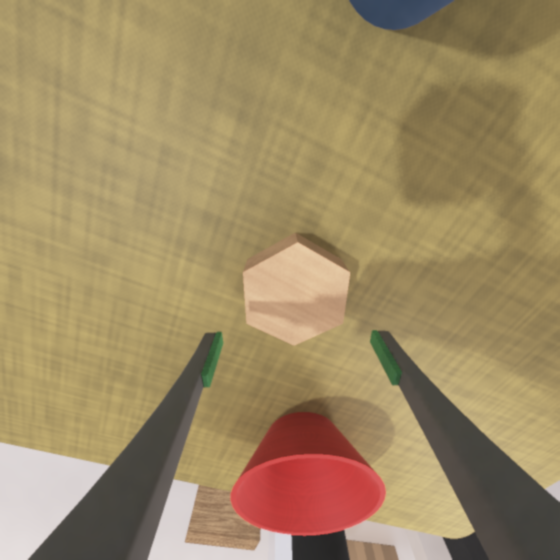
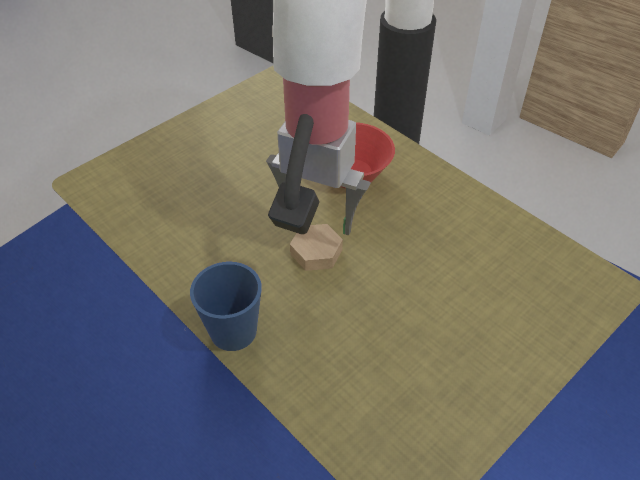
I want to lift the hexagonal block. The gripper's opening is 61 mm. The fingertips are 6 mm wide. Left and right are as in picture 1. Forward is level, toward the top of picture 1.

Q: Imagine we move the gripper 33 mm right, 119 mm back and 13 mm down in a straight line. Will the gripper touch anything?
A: Yes.
